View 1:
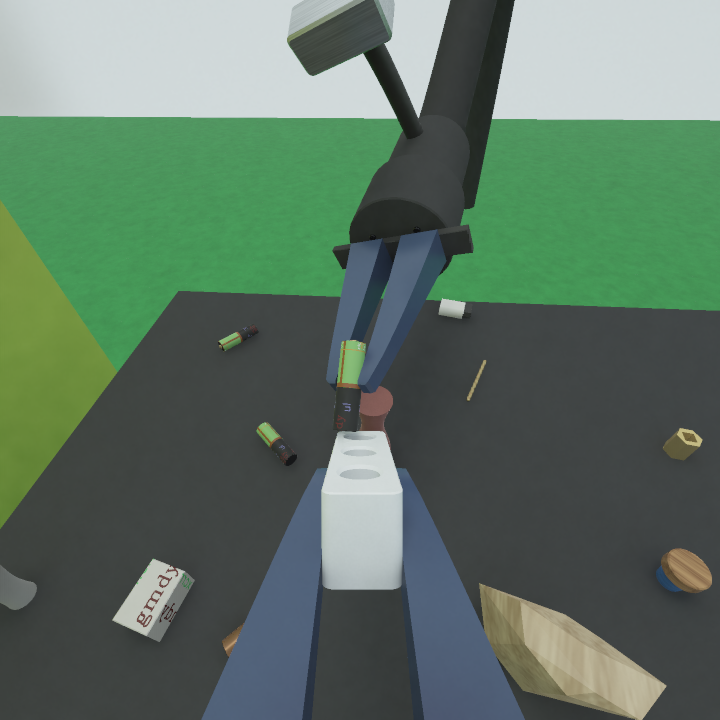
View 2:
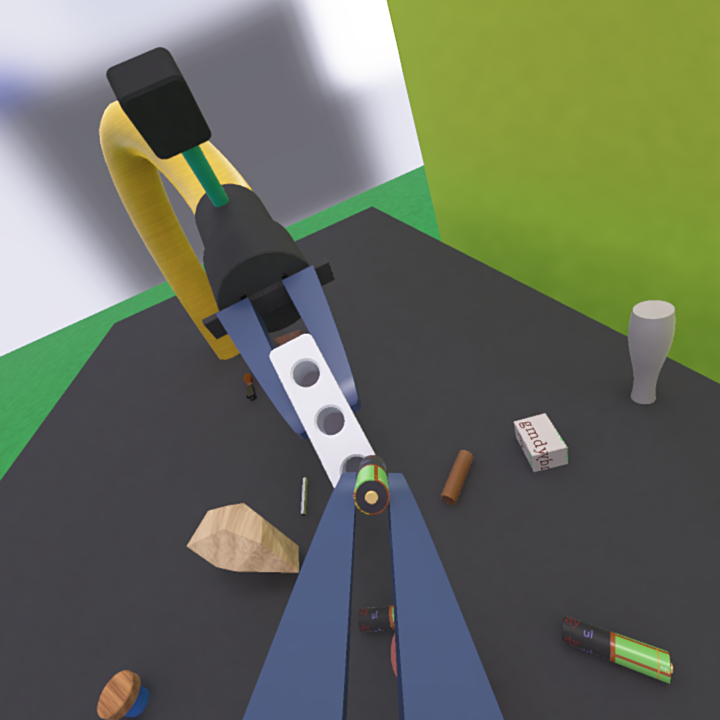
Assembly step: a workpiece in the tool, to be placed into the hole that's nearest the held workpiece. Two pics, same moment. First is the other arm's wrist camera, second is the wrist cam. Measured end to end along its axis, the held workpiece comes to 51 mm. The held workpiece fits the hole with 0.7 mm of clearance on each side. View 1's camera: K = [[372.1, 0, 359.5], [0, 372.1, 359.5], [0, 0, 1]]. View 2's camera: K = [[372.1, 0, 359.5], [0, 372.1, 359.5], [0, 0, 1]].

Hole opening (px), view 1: (359, 436)
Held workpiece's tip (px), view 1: (344, 430)
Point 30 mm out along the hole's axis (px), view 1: (359, 382)
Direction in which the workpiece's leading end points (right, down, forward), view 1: [-0.10, 0.99, -0.13]
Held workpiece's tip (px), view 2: (372, 468)
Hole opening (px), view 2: (356, 471)
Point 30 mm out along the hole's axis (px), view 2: (354, 475)
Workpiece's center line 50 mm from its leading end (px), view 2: (371, 497)
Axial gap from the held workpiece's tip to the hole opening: 2.7 mm
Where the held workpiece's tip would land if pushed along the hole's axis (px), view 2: (372, 468)
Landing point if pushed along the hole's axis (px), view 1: (344, 435)

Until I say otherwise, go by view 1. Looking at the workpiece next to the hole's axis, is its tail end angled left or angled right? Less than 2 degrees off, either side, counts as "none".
Right

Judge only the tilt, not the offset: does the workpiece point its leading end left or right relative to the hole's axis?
Left

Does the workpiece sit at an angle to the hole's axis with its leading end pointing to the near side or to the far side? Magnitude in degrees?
Near side, 8 degrees

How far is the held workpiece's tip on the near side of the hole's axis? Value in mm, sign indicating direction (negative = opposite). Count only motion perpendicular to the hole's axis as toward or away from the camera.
-2.7

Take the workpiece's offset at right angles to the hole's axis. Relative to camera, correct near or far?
Near
